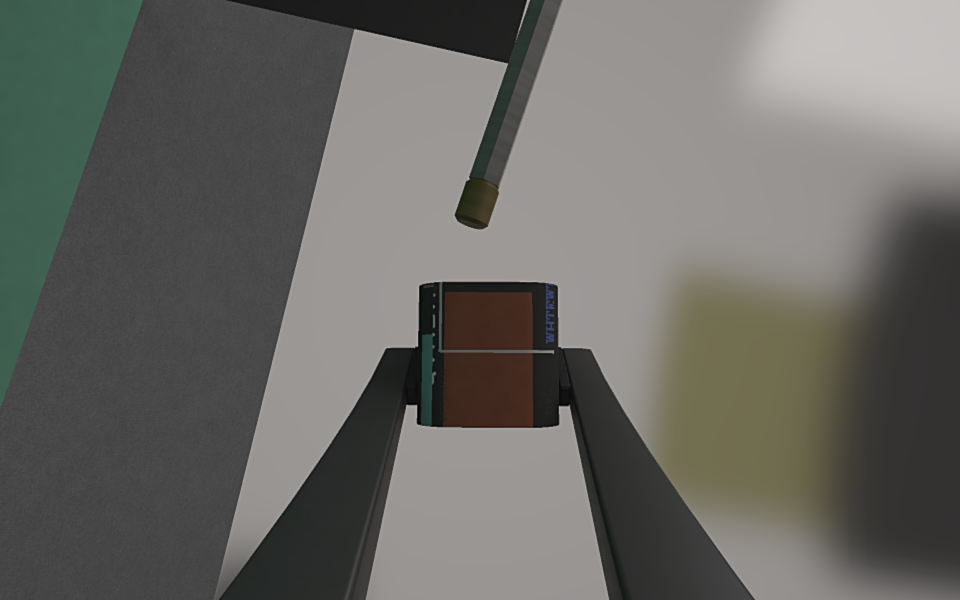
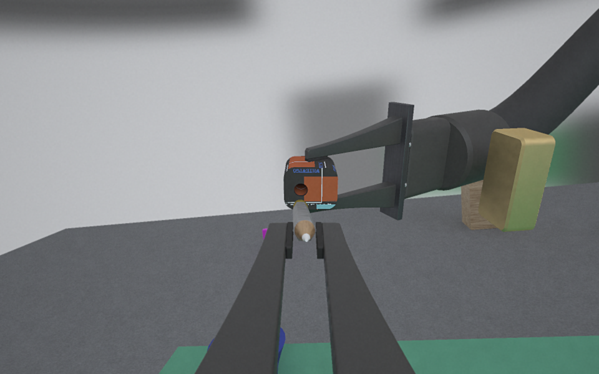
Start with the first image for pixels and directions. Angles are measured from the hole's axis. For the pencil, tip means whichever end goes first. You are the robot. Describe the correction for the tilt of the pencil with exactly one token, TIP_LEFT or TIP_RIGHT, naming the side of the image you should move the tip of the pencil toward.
TIP_RIGHT

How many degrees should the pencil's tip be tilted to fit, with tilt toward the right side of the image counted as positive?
18°

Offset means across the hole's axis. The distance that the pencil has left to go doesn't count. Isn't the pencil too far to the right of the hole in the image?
No

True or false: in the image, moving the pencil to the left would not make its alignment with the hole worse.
False

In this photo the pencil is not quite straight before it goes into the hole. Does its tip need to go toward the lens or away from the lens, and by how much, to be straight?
Toward the lens, 2°

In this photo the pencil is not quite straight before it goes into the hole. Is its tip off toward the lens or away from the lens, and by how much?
Away from the lens, 2°

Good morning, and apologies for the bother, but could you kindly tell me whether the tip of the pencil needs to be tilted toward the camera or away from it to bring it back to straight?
Toward
